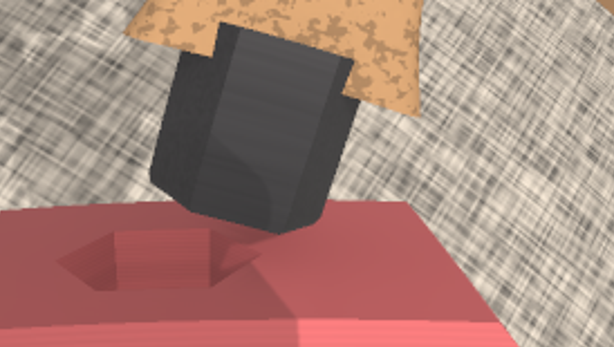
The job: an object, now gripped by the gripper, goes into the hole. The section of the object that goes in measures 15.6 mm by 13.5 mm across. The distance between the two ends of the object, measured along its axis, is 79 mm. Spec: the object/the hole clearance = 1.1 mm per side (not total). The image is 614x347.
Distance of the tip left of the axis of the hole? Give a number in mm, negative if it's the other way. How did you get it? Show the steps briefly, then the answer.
Tip at (233, 202), hole at (157, 256)
Gap along the axis ≈ 4.1 mm
Pushed straight in, it lands at (233, 245)
Its miss has a component of 75.9 px right
Scale that way ≈ 11.41 px/mm
Offset = 75.9 / 11.41 = 6.7 mm
=> -6.7
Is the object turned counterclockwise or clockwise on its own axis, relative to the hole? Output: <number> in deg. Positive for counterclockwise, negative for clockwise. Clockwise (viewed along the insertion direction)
-1
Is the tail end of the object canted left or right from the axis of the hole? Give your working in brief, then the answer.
Tip at (233, 202)
10 mm back along its center line: (265, 95)
If it were straight, that would be at (232, 91)
The difference has a component of 32.8 px right
At about 12.01 px/mm, that's 32.8 / 12.01 = 2.7 mm
Its tail end leans asin(2.7 / 10) = 16° that way, so its tip points left
=> Right
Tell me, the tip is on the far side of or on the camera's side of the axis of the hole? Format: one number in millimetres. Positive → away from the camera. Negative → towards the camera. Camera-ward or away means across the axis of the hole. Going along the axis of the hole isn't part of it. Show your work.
Tip at (233, 202), hole at (157, 256)
Gap along the axis ≈ 4.1 mm
Pushed straight in, it lands at (233, 245)
Its miss has a component of 8.6 px away from the camera
Scale that way ≈ 3.62 px/mm
Offset = 8.6 / 3.62 = 2.4 mm
=> 2.4
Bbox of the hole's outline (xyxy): [59, 228, 256, 290]
